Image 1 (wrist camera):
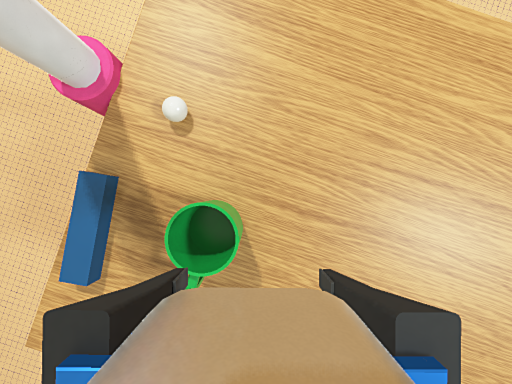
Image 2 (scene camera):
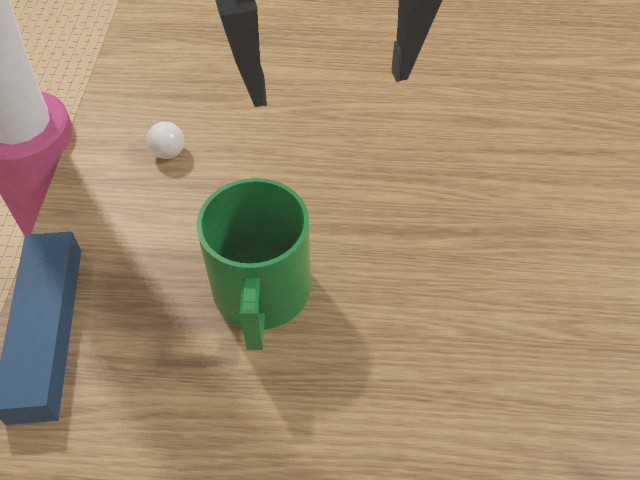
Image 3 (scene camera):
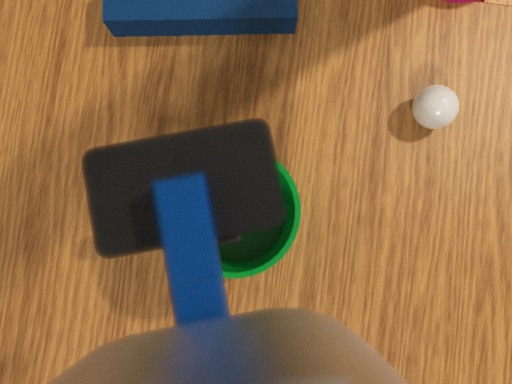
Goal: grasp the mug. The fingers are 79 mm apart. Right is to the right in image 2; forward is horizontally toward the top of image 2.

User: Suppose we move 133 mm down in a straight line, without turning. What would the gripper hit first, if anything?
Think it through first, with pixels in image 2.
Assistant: Path of the gripper's tip: [330, 88] to [329, 223]
Height above the table: 200 mm to 66 mm
Nothing is in the way.
Answer: Nothing
